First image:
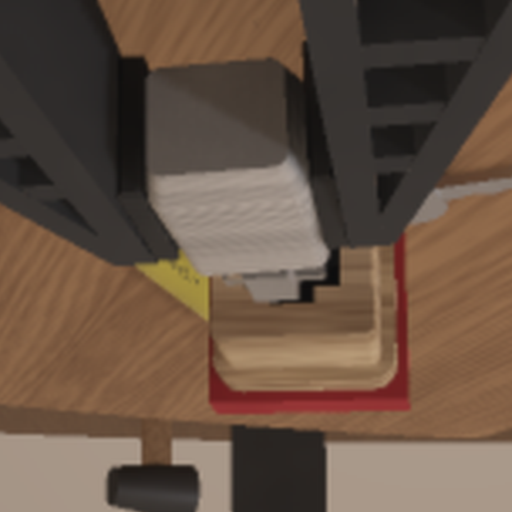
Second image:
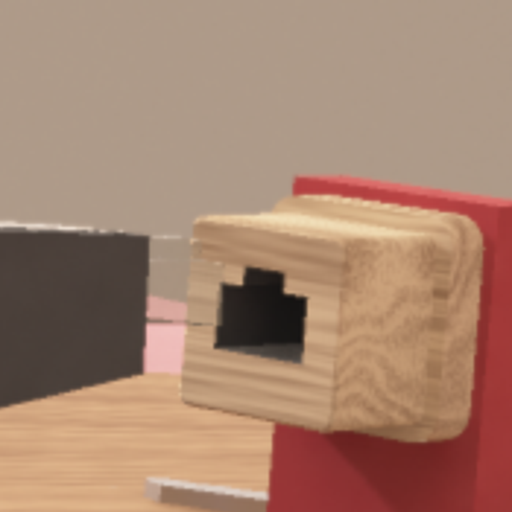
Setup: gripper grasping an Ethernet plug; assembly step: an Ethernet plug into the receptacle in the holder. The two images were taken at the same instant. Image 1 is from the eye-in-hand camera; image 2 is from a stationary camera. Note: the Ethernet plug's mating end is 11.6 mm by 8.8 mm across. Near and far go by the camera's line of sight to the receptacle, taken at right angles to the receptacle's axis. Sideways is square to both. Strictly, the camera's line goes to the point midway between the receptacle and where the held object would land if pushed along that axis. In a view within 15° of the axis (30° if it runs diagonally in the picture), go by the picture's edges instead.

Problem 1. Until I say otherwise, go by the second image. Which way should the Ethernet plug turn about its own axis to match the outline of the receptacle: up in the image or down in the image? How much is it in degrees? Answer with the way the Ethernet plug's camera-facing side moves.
3° down

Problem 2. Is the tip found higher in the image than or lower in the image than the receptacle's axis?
Higher

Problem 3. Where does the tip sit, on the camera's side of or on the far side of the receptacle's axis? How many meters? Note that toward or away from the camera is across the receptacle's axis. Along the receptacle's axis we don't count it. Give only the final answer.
0.0012 m to the camera's side

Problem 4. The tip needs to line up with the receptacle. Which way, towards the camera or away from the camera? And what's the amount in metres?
0.0012 m away

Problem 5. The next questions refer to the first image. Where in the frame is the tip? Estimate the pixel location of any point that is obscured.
(275, 255)

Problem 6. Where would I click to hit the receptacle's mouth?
(291, 259)

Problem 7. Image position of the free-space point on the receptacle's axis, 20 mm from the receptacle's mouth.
(273, 205)

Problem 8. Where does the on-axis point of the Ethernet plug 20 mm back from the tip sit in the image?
(253, 204)

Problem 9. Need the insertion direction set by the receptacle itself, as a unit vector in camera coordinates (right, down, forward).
[-0.01, 0.36, 0.93]

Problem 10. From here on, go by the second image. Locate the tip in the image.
(181, 290)

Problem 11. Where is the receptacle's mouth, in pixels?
(260, 322)

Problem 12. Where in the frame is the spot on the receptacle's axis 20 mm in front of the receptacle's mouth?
(139, 329)

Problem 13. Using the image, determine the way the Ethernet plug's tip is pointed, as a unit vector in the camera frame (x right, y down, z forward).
[0.66, 0.07, 0.74]

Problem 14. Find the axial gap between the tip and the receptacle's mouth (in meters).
0.0143

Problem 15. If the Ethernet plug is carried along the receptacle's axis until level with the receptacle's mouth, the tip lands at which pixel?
(267, 285)

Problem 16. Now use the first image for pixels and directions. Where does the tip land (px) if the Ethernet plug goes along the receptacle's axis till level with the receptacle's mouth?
(288, 290)
